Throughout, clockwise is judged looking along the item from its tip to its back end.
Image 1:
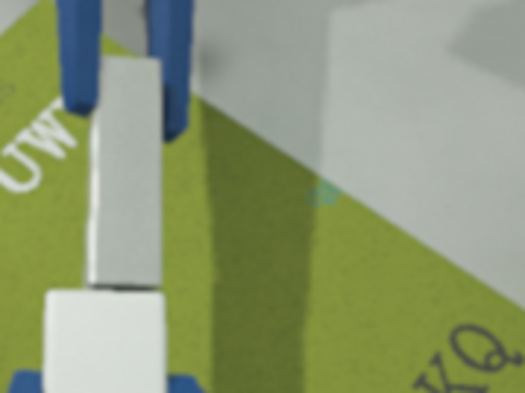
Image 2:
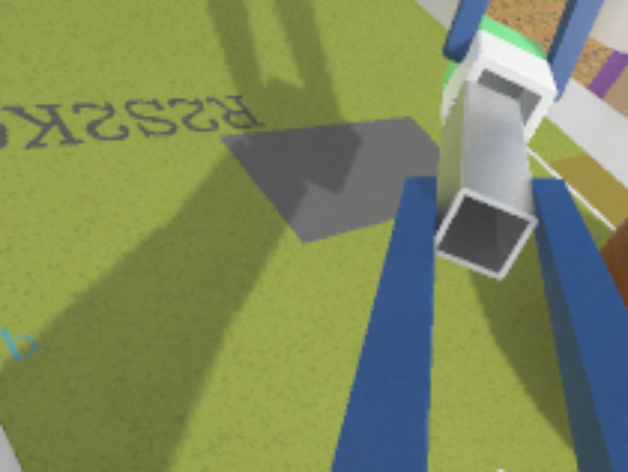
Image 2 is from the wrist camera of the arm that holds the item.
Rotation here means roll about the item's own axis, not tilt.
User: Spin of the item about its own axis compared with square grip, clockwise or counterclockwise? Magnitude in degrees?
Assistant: Counterclockwise, 24°
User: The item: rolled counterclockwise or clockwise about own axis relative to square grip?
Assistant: Counterclockwise
